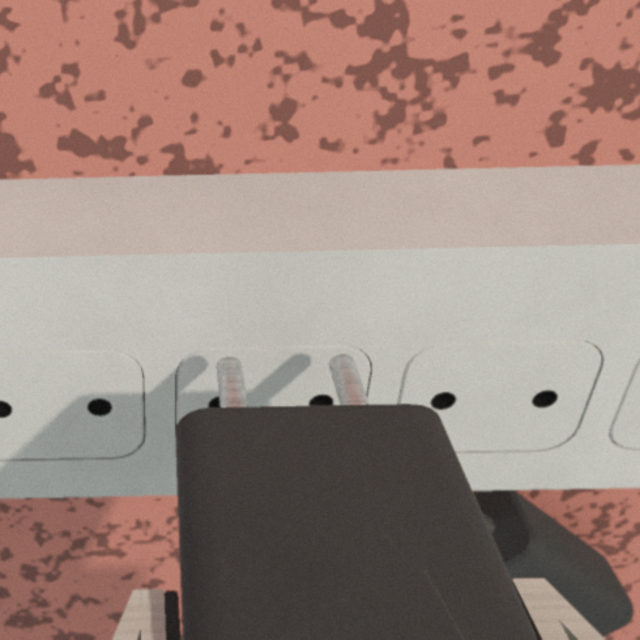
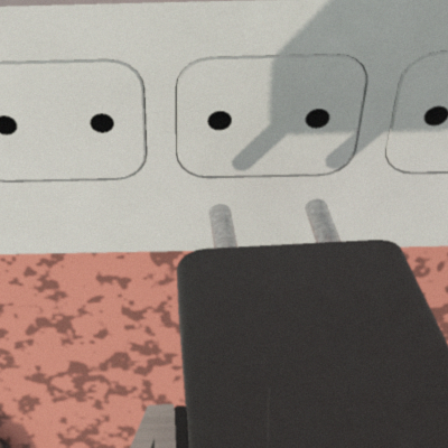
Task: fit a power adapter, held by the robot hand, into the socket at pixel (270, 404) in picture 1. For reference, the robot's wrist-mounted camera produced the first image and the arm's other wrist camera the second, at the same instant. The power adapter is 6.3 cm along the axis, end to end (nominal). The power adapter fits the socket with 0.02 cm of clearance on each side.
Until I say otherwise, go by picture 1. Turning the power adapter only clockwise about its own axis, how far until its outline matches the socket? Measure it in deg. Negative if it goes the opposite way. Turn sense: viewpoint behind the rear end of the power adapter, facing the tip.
1
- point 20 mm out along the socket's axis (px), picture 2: [288, 190]
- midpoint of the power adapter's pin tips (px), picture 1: [284, 362]
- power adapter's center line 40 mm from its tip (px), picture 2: [319, 405]
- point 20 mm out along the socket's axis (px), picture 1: [290, 496]
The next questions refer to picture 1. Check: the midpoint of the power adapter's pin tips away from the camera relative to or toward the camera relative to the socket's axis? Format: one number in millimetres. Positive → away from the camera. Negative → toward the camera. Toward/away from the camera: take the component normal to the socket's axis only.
-16.3
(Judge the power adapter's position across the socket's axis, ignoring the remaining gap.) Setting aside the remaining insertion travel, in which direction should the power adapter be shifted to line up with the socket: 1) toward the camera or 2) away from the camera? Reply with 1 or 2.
2
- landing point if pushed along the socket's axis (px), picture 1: [278, 336]
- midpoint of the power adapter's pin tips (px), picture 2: [267, 207]
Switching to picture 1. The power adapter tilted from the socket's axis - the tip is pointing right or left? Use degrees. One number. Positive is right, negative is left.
1
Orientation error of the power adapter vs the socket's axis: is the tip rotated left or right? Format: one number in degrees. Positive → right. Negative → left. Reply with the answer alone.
1
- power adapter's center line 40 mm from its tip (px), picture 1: [335, 594]
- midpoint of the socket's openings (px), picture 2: [268, 119]
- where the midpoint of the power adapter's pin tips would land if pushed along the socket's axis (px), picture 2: [262, 185]
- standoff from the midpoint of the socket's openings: 6.5 mm
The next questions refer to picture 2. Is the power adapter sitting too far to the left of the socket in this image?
Yes
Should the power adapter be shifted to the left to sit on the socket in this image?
No
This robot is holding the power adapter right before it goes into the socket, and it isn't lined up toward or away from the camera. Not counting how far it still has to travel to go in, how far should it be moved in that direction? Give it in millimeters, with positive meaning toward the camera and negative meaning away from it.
+16.1 mm
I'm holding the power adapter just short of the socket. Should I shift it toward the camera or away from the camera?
I should shift it toward the camera.
